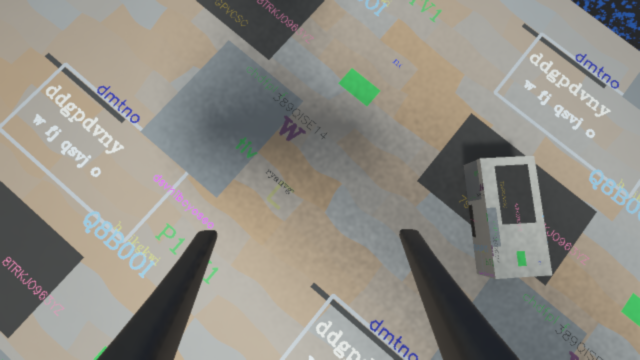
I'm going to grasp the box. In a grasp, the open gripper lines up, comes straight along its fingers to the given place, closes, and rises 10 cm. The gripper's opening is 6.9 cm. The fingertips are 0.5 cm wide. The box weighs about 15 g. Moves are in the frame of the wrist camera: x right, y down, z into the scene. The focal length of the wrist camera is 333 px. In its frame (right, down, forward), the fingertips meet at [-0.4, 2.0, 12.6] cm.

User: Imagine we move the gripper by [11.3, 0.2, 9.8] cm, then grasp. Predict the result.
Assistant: It's held firmly, and lifts cleanly.

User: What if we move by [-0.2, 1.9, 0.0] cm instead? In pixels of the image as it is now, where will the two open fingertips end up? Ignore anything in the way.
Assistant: [211, 285] and [393, 283]

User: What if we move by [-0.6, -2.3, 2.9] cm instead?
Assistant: [223, 174] and [371, 174]

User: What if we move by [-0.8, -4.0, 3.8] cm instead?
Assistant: [224, 139] and [364, 139]

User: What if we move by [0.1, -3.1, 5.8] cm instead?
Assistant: [251, 160] and [375, 160]
